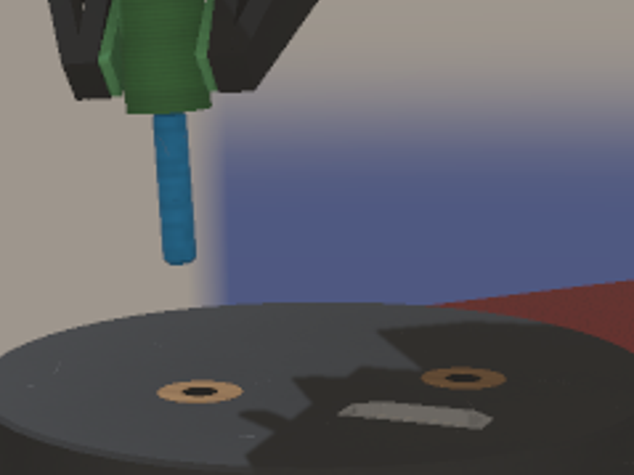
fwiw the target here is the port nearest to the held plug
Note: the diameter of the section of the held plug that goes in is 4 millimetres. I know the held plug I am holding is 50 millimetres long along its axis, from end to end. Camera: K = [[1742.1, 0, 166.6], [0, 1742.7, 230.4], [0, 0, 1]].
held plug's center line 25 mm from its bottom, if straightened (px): (175, 48)
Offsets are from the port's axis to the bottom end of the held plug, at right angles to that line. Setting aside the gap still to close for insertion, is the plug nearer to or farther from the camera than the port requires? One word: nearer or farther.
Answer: farther
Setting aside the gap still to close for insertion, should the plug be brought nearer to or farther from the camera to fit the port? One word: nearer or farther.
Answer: nearer
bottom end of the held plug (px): (180, 262)
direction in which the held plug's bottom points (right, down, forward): [0.07, 0.99, 0.15]
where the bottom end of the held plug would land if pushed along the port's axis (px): (183, 385)
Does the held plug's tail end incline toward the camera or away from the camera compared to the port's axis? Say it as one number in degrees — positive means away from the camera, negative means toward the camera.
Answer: 1
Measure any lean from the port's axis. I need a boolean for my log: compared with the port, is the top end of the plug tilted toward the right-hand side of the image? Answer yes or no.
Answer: no
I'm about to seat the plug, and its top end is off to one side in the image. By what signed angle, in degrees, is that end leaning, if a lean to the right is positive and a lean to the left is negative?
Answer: -3°
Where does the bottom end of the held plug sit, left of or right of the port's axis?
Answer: left
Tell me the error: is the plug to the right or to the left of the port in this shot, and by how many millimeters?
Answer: To the left, 2 millimeters
